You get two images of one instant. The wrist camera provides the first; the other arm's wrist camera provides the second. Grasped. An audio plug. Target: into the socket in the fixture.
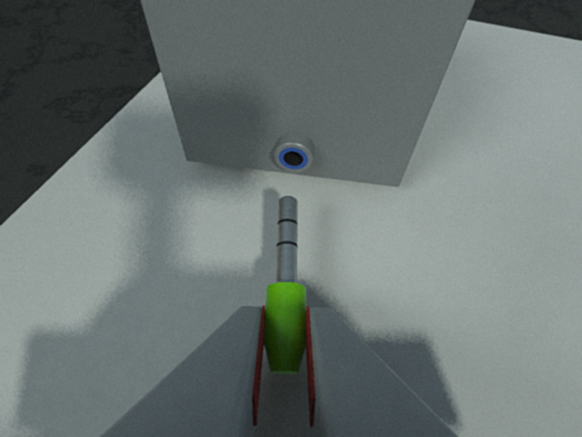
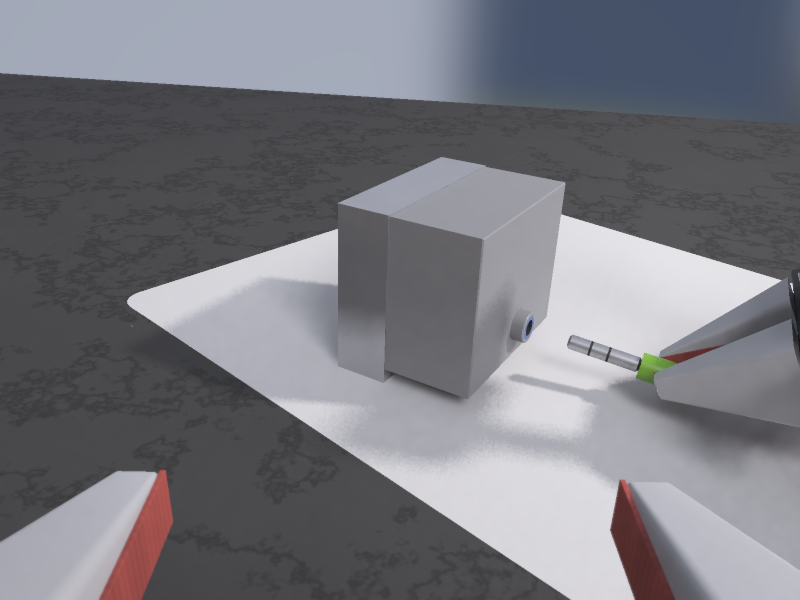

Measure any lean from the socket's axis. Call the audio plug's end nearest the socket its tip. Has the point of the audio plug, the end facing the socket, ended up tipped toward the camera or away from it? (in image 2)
Toward the camera
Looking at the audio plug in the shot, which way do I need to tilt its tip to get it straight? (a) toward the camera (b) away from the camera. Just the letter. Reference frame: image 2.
b
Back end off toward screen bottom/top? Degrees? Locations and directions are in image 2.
Toward screen bottom, 2.4°
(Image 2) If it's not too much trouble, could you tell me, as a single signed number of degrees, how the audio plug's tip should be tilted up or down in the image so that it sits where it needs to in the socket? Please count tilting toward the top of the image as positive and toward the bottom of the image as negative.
-2.4°
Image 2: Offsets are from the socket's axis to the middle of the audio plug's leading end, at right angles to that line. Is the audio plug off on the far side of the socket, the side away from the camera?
Yes
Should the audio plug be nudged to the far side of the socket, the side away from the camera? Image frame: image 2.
No
